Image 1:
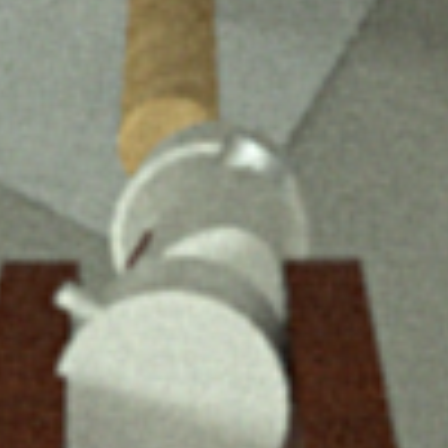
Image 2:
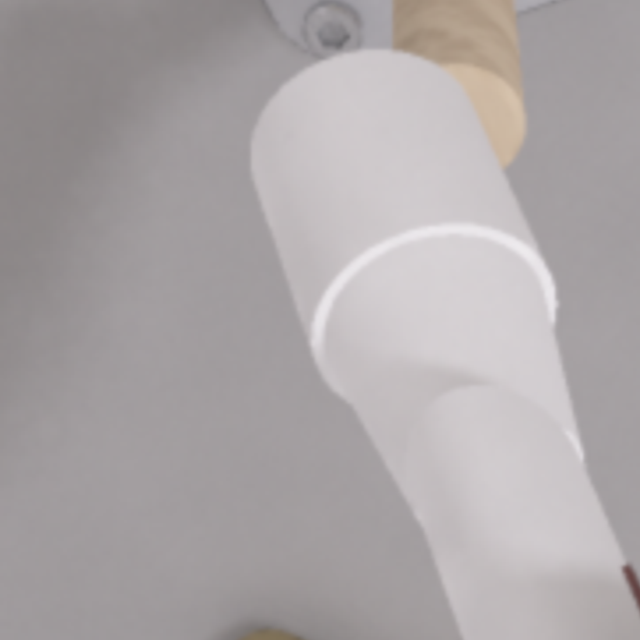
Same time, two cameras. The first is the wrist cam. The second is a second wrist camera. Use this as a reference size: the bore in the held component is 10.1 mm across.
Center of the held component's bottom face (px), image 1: (217, 208)
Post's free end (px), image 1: (170, 148)
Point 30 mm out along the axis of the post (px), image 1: (169, 281)
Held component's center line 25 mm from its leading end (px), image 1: (207, 248)
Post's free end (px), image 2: (459, 129)
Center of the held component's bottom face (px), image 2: (365, 146)
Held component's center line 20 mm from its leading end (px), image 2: (434, 319)
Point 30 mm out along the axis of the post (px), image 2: (468, 355)
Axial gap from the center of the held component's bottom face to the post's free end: 2 mm
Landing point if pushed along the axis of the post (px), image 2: (365, 130)
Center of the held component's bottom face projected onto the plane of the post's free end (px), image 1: (216, 199)
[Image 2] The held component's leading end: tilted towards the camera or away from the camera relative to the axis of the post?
Towards
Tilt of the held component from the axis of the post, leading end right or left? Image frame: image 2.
Left
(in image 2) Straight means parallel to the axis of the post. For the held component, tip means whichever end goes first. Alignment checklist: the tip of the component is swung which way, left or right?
left
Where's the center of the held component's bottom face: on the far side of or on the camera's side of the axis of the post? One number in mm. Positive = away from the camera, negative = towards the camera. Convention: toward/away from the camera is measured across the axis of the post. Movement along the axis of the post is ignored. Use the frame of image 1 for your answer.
5
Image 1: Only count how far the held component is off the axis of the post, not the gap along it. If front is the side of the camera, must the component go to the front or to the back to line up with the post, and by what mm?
To the front, 5 mm.
